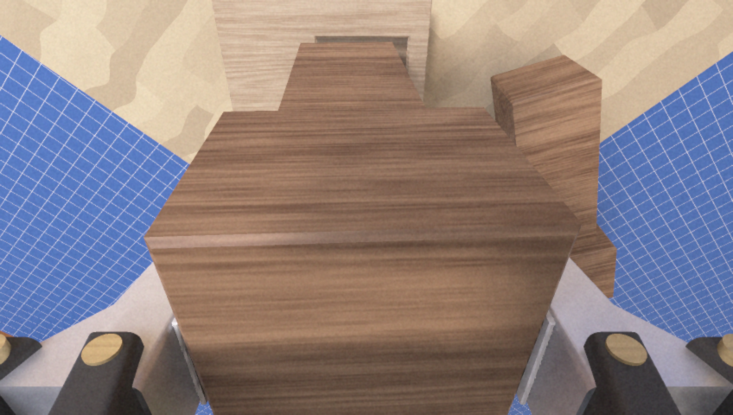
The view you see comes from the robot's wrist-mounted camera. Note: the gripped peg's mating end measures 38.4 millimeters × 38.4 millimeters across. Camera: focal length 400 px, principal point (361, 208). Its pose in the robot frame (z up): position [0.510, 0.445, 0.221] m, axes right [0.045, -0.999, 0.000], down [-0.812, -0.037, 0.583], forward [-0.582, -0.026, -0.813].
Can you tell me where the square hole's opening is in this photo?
(362, 83)
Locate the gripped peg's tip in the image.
(347, 86)
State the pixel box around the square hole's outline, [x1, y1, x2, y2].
[316, 38, 408, 123]
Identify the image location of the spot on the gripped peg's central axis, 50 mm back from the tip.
(350, 132)
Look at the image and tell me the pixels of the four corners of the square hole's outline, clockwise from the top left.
(316, 38), (408, 38), (402, 123), (321, 123)
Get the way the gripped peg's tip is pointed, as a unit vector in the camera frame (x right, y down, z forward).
[-0.05, -0.57, 0.82]
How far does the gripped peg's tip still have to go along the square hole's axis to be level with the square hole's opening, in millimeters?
6.5 mm
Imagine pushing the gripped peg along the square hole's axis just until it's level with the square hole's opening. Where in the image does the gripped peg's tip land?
(347, 82)
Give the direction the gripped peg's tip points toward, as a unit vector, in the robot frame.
[-0.02, 0.05, -1.00]
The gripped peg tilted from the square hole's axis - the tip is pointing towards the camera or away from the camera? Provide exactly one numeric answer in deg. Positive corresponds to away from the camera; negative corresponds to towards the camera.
+1
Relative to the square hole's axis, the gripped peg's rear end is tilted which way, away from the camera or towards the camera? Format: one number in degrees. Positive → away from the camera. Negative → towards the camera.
-1
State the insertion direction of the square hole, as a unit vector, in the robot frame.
[0.00, 0.00, -1.00]
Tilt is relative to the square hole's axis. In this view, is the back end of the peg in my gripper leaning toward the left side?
No
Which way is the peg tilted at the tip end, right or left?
Left
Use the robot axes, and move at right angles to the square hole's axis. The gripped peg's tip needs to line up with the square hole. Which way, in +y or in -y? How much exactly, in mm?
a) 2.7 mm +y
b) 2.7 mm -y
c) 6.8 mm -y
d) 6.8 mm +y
c
